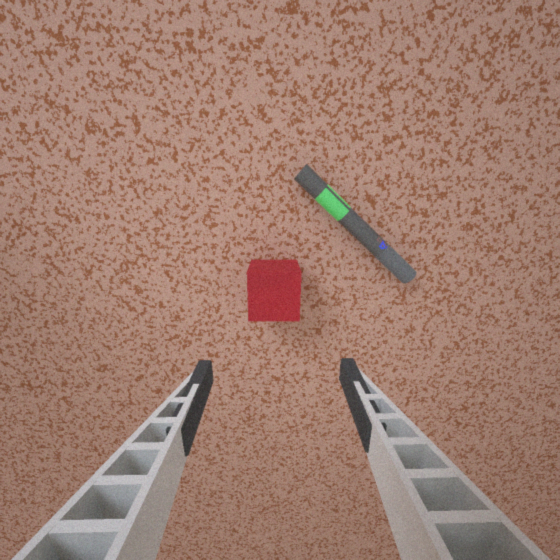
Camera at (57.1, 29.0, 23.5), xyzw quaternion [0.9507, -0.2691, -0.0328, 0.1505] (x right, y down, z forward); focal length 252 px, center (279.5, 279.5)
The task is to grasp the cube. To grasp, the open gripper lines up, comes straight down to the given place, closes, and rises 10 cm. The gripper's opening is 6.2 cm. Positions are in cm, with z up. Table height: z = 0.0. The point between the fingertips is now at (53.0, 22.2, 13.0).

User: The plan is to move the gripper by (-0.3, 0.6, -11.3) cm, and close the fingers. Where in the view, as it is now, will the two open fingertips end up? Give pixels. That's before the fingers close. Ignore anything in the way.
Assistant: (235, 287) and (303, 286)

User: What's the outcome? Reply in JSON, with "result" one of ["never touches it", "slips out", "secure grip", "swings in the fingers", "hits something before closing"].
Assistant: {"result": "secure grip"}

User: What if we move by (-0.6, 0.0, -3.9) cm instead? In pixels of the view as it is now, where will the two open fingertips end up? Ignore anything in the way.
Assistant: (219, 335) and (316, 334)

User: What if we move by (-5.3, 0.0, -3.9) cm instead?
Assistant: (161, 369) and (255, 367)

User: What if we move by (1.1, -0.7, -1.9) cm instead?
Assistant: (243, 349) and (353, 347)

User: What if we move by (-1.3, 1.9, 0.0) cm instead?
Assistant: (166, 353) and (297, 351)
